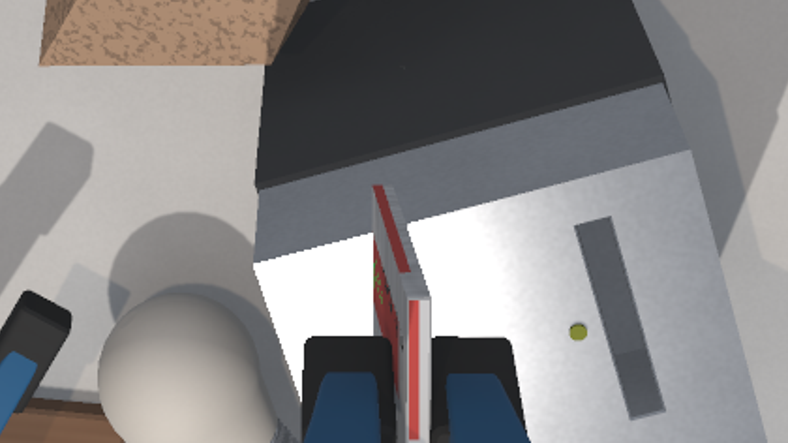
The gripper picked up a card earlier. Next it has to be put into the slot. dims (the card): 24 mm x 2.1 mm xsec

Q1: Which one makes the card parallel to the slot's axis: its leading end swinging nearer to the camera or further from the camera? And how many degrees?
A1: 9° nearer
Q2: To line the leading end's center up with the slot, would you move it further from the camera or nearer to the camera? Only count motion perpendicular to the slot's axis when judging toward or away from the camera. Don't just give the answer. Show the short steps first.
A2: Leading end at (382, 295), slot at (620, 320)
Gap along the axis ≈ 11.8 mm
Pushed straight in, it lands at (379, 239)
Its miss has a component of 117.6 px nearer to the camera
Scale that way ≈ 7.93 px/mm
Offset = 117.6 / 7.93 = 14.8 mm
So: further
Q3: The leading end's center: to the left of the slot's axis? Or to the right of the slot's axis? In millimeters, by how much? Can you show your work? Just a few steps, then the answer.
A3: Leading end at (382, 295), slot at (620, 320)
Gap along the axis ≈ 11.8 mm
Pushed straight in, it lands at (379, 239)
Its miss has a component of 224.1 px to the left
Scale that way ≈ 9.04 px/mm
Offset = 224.1 / 9.04 = 24.8 mm
So: 24.8 mm left
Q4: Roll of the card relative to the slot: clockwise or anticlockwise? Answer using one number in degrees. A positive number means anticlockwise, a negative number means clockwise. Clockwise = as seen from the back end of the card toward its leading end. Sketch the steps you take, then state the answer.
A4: Across its leading end, its midline runs from (372, 296) to (392, 295)
Matched to the slot, that would run from (372, 298) to (391, 292)
So it's rolled about 17° clockwise
So: -17
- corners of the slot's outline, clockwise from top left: (576, 226), (609, 218), (663, 410), (631, 418)
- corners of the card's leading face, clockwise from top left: (371, 184), (392, 183), (392, 405), (372, 405)
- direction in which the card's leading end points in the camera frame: [-0.05, -0.14, 0.99]
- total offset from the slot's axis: 28.9 mm
